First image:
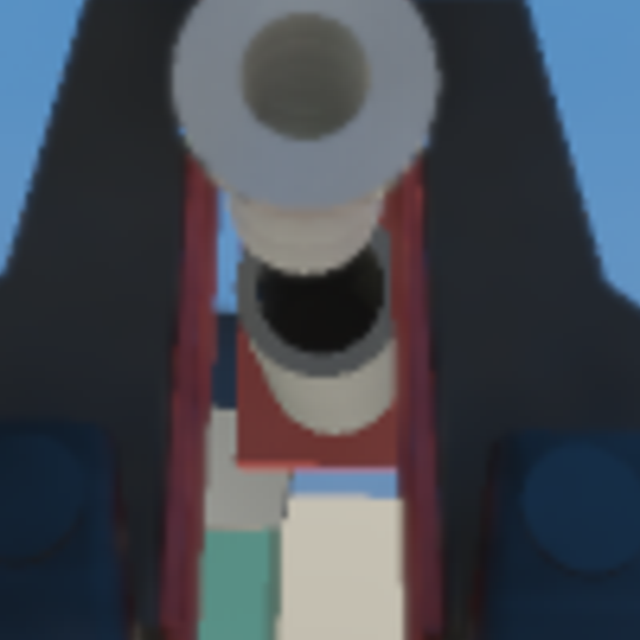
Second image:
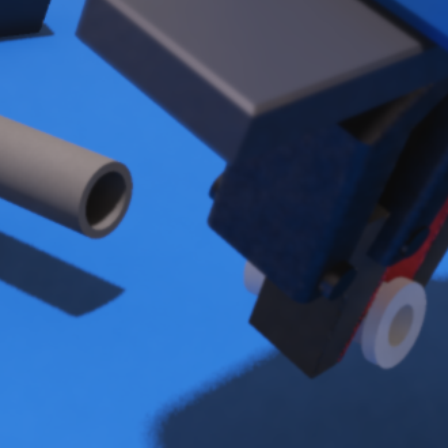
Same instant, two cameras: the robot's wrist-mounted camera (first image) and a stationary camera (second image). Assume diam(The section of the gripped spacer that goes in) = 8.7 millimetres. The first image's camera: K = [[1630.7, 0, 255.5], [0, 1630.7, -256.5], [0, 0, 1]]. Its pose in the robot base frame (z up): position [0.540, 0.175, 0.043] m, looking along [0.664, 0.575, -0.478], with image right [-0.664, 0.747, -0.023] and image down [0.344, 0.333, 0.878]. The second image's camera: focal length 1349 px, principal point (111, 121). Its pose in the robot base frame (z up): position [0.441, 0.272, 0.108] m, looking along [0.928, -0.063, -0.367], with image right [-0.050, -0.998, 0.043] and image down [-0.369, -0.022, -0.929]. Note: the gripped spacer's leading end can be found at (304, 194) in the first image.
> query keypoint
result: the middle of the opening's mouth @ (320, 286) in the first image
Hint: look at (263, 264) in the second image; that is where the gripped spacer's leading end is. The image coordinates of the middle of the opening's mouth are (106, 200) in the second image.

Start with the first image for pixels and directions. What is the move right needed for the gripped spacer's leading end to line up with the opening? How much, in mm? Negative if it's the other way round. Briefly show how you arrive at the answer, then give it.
Leading end at (304, 194), opening at (320, 286)
Gap along the axis ≈ 29.5 mm
Pushed straight in, it lands at (321, 290)
Its miss has a component of 0.5 px right
Scale that way ≈ 13.77 px/mm
Offset = 0.5 / 13.77 = 0.0 mm
Answer: 0.0
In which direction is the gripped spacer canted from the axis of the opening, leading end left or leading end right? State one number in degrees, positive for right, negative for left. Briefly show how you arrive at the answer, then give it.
Leading end at (304, 194)
20 mm back along its center line: (304, 92)
If it were straight, that would be at (286, 91)
The difference has a component of 18.8 px right
At about 21.73 px/mm, that's 18.8 / 21.73 = 0.9 mm
Its tail end leans asin(0.9 / 20) = 3° that way, so its leading end points left
Answer: -3
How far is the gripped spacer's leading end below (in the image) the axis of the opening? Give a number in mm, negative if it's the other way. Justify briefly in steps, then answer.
Leading end at (304, 194), opening at (320, 286)
Gap along the axis ≈ 29.5 mm
Pushed straight in, it lands at (321, 290)
Its miss has a component of 4.1 px down in the image
Scale that way ≈ 14.29 px/mm
Offset = 4.1 / 14.29 = 0.3 mm
Answer: 0.3
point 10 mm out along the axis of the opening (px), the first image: (315, 258)
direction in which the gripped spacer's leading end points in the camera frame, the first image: [0.02, 0.48, 0.88]
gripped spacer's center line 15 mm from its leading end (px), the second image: (352, 303)
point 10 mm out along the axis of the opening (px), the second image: (156, 221)
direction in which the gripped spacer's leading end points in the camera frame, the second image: [-0.72, -0.28, 0.64]
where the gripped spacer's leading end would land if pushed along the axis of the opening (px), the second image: (106, 198)
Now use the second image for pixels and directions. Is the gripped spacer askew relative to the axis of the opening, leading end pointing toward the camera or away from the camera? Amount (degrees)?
2° away
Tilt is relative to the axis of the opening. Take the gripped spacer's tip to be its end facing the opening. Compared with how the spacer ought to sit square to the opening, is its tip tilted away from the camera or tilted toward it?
Away from the camera
